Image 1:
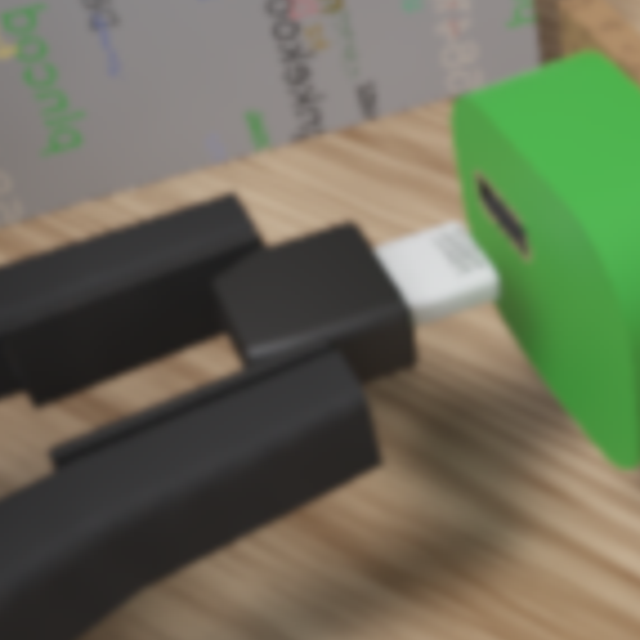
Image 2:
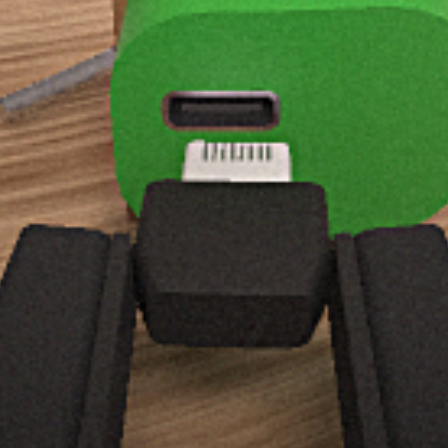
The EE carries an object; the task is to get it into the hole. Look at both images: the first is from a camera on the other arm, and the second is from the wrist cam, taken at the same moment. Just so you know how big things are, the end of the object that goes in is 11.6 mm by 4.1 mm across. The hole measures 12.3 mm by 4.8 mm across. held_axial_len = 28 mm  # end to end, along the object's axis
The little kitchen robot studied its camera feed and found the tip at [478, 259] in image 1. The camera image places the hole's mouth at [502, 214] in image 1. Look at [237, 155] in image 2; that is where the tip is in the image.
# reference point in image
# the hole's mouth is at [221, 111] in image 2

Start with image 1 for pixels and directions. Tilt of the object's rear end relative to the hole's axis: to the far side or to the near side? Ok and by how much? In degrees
near side, 1°
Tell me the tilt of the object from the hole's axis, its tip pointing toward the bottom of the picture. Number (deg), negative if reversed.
4
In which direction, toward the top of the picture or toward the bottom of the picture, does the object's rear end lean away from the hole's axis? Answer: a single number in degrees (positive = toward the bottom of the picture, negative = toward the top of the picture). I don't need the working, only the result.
-4
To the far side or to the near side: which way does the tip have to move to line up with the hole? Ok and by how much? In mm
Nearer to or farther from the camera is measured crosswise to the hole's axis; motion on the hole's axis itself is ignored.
near side, 1 mm
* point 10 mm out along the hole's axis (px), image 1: [422, 246]
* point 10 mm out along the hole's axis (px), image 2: [220, 162]
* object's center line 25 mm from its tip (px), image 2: [230, 300]
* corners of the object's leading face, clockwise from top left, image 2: [185, 140], [289, 141], [288, 168], [186, 167]
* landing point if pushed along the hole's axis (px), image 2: [237, 133]
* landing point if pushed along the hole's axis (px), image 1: [512, 245]
